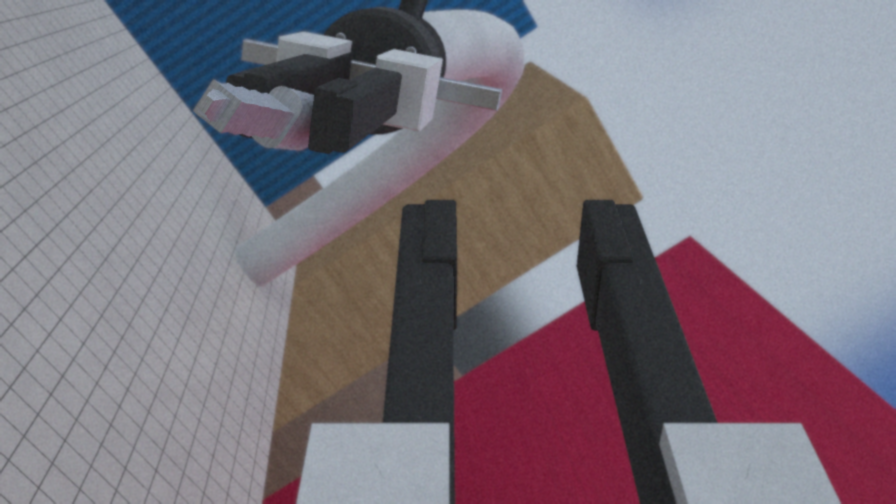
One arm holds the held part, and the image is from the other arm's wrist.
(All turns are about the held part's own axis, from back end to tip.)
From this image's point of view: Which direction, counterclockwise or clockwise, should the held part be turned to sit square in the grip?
counterclockwise

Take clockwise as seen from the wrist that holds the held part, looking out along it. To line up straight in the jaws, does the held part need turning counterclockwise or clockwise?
clockwise

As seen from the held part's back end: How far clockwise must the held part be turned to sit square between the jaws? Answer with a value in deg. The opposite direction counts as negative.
25

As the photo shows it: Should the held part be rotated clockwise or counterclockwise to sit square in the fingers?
counterclockwise
